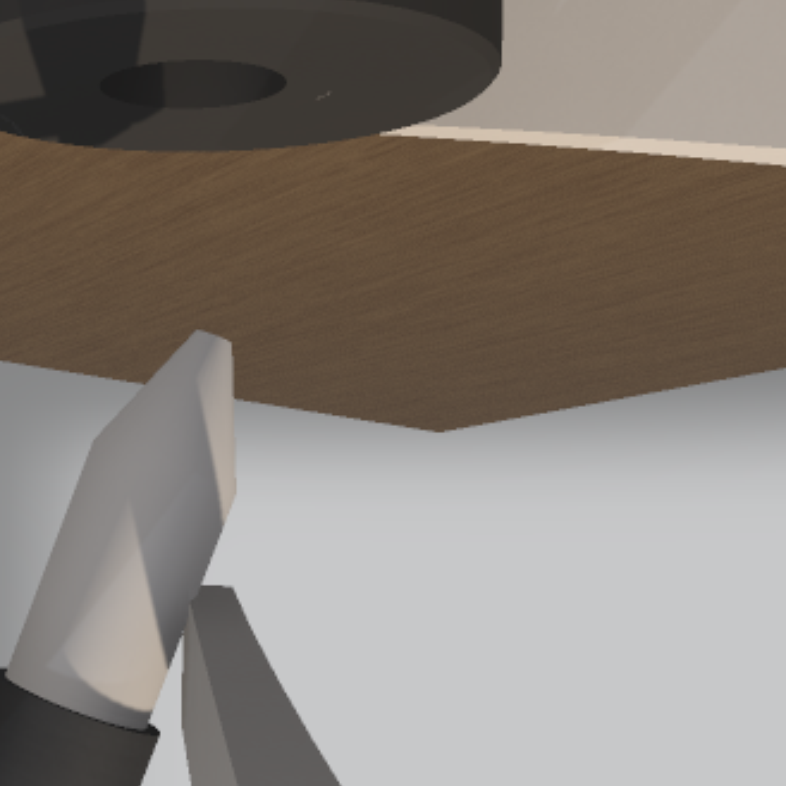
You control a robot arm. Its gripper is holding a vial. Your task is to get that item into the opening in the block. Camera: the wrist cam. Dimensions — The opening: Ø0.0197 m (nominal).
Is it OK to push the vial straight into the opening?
No. Tilt the vial's rear end 20 degrees right, pivoting on its leading end. Move the vial 2.5 mm left and 3.7 mm away from the camera. Then guide it straight in.
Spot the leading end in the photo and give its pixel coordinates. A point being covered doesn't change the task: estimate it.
(213, 337)
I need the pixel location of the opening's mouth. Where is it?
(192, 85)
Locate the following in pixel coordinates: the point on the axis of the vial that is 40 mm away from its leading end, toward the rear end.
(78, 693)
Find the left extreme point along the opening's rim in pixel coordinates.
(99, 87)
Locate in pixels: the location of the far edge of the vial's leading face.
(213, 339)
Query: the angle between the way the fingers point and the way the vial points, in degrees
79 degrees
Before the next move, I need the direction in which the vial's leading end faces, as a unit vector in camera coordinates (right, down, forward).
[0.35, -0.93, -0.07]
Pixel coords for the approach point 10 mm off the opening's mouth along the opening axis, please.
(191, 181)
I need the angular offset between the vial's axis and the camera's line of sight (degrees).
83 degrees
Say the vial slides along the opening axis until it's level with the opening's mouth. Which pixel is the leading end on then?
(216, 75)
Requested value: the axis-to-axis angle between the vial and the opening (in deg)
20 degrees
